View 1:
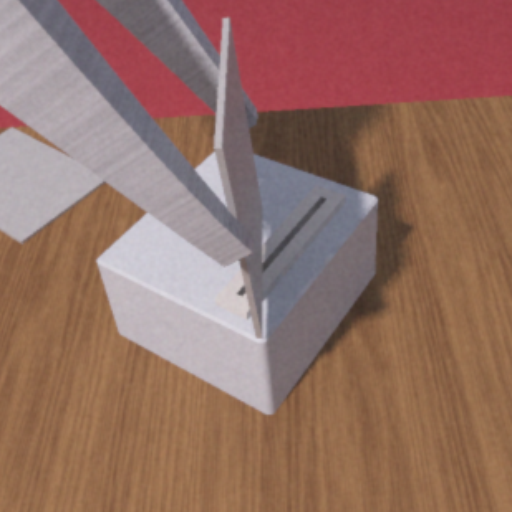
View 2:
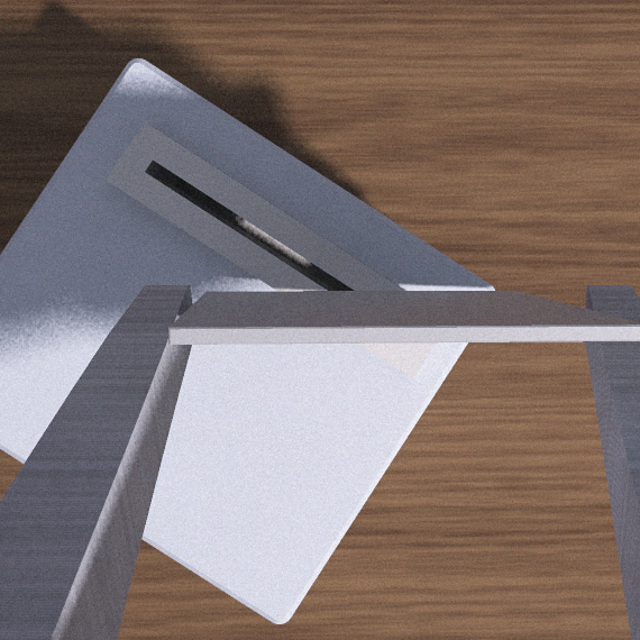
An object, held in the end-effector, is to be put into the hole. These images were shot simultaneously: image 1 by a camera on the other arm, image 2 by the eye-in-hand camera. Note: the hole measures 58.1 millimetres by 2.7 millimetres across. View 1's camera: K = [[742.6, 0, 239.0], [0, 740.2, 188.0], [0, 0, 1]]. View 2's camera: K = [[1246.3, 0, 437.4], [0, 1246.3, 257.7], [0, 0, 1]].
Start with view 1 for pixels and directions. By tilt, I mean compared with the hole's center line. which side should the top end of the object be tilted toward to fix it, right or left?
right
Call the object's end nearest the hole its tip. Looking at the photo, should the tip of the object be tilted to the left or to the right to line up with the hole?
To the left.
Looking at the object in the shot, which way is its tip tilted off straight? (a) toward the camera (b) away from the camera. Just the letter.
b
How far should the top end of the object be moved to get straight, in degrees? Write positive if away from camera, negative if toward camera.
+4.7°
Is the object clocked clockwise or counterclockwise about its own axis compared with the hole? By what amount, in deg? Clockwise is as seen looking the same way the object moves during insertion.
Counterclockwise, 32.9 deg
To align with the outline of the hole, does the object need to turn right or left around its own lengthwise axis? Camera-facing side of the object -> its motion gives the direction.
Left
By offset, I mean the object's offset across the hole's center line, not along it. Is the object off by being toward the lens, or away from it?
Toward the lens, 15 mm.
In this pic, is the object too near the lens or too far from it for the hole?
Too near
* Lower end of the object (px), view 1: (259, 268)
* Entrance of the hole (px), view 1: (284, 243)
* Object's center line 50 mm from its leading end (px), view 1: (239, 165)
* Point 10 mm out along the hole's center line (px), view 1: (282, 223)
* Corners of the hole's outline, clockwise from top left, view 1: (321, 196), (327, 198), (242, 296), (235, 293)
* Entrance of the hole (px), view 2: (279, 250)
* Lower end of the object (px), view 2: (364, 296)
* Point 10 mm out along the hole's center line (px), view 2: (274, 249)
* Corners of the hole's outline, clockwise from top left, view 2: (152, 159), (412, 328), (405, 340), (144, 172)
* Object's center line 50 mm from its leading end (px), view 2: (388, 315)
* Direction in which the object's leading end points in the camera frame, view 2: [-0.13, -0.02, 0.99]
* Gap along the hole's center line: 4 mm
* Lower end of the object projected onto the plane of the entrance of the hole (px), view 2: (364, 296)
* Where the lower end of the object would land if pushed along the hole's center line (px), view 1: (260, 276)
